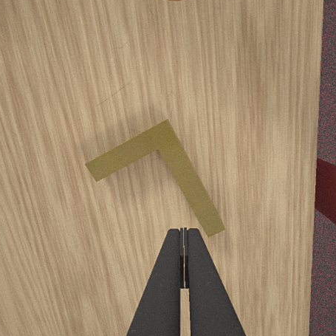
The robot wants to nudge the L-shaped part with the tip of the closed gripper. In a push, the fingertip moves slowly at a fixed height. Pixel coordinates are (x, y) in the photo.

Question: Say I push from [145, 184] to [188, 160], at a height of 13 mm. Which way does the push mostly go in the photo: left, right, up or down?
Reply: right

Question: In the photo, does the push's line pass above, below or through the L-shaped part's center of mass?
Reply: Through it

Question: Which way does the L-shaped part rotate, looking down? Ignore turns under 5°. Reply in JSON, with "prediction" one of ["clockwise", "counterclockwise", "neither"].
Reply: {"prediction": "neither"}
